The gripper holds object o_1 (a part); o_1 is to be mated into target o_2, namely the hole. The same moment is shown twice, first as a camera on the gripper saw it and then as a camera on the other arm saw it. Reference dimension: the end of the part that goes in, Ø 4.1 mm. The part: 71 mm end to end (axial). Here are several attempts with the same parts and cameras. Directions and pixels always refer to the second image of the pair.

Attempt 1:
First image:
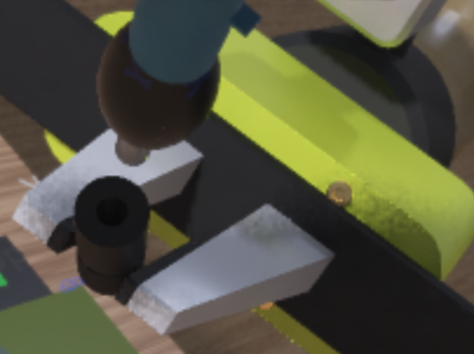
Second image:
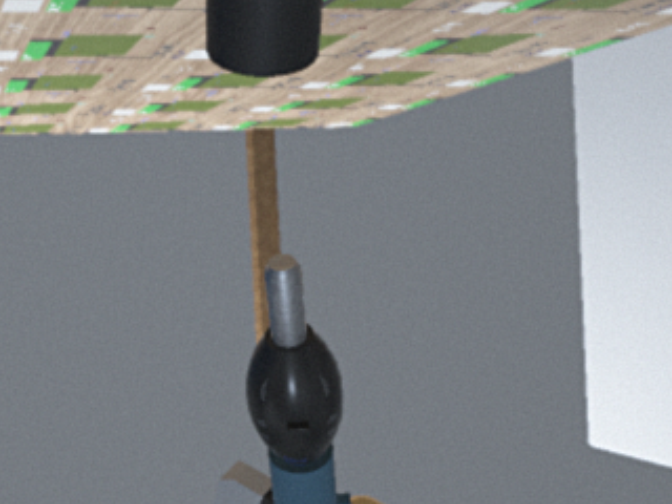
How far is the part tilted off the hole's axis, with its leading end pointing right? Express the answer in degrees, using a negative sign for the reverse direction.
-7
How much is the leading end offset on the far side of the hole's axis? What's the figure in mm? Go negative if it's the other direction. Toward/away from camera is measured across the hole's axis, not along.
1.0
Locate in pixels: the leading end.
(282, 262)
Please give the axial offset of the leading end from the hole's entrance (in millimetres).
25.4 mm

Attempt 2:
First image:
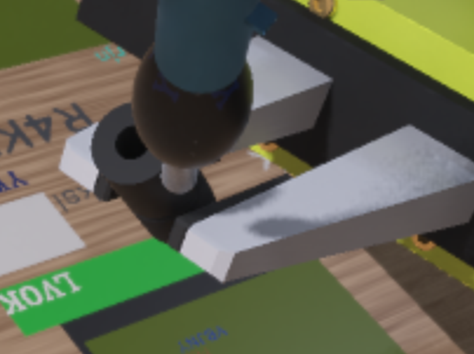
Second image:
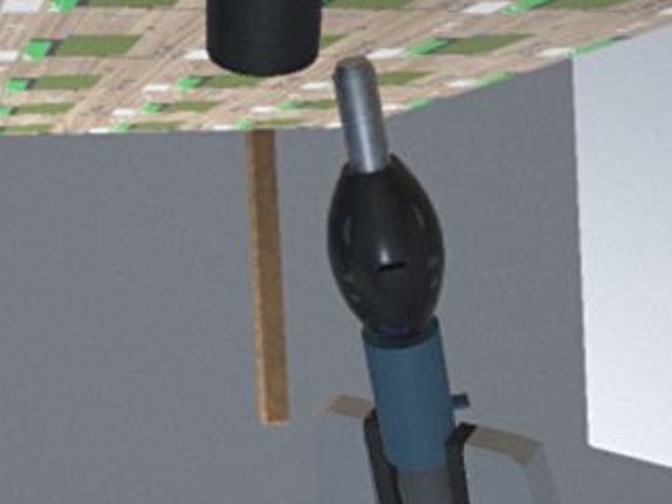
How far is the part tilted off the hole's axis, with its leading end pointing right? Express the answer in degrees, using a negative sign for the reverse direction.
-15
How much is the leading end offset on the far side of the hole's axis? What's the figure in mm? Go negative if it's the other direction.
2.0
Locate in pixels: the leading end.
(351, 61)
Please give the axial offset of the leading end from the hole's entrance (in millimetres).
1.7 mm

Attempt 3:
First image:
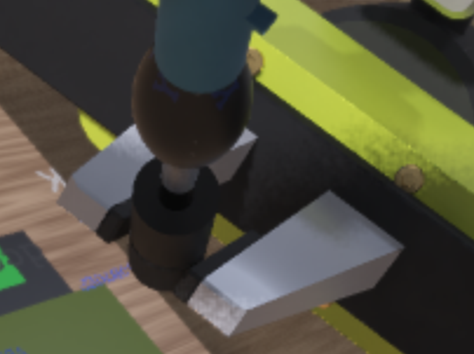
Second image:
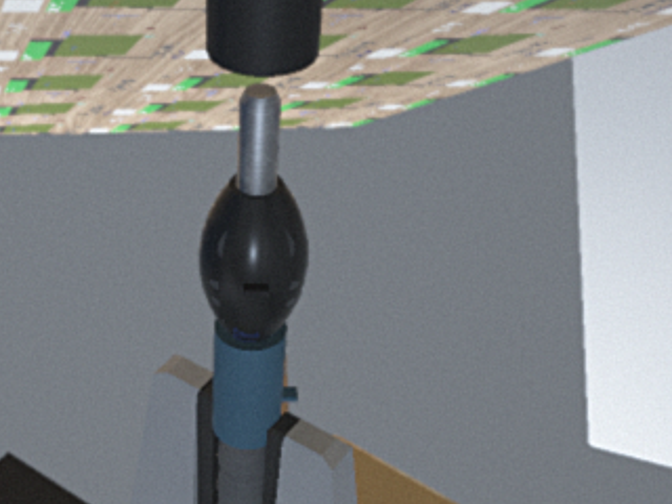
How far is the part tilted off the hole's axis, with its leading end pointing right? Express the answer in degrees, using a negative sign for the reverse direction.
0
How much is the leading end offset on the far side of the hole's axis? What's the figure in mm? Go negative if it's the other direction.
0.0
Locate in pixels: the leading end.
(260, 90)
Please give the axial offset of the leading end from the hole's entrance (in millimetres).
4.2 mm
